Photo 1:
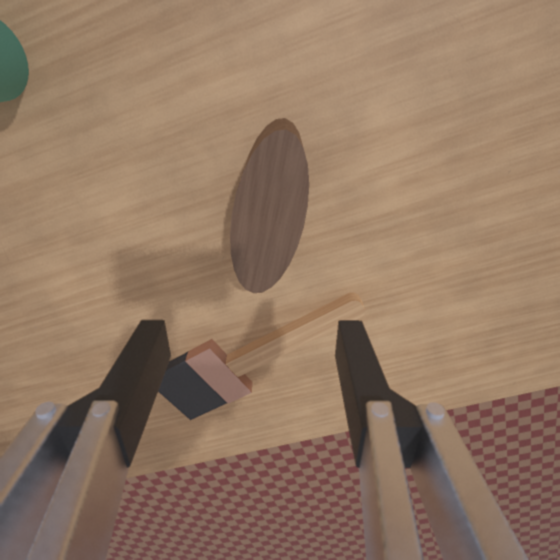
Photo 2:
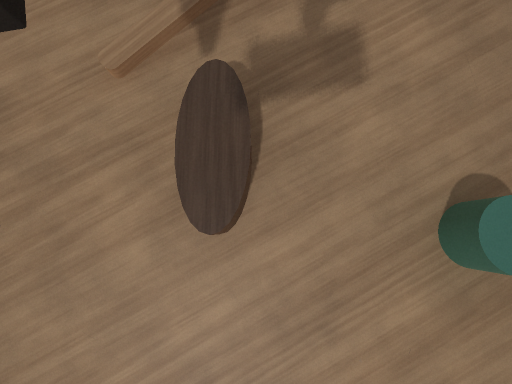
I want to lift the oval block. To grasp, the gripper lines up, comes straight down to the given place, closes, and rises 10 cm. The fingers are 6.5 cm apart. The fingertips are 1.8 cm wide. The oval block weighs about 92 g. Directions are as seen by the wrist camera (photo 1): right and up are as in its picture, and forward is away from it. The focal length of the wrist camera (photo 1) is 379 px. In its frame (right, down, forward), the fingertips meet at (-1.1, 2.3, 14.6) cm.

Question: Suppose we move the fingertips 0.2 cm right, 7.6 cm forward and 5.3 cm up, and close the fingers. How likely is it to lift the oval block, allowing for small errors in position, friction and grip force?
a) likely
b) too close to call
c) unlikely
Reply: c

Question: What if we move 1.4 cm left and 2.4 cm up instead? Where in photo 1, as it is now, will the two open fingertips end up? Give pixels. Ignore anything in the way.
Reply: (132, 275) and (300, 275)

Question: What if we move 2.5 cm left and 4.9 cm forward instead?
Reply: (146, 323) and (272, 324)

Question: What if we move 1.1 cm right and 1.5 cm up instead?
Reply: (197, 299) and (365, 299)

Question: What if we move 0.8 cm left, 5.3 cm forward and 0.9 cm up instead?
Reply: (182, 305) and (305, 306)
